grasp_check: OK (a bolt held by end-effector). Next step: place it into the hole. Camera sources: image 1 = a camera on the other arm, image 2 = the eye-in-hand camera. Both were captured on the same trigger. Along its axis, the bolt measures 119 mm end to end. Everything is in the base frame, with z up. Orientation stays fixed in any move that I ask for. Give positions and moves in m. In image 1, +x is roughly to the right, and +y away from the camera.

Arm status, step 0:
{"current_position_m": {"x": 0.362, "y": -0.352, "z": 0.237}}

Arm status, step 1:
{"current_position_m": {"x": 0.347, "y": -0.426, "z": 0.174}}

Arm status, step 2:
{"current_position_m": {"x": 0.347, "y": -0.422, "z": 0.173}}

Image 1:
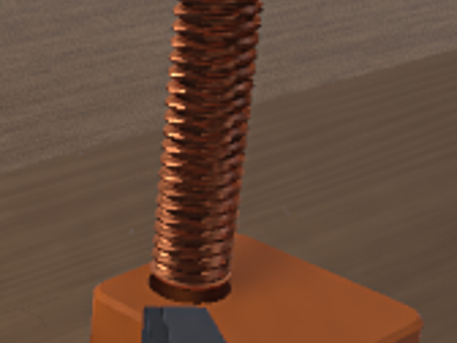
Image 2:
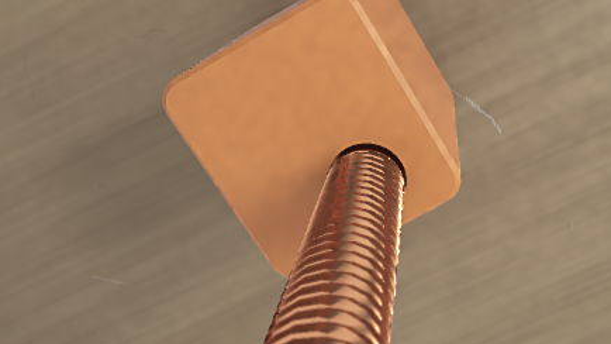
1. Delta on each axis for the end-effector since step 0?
{"x": -0.015, "y": -0.070, "z": -0.064}
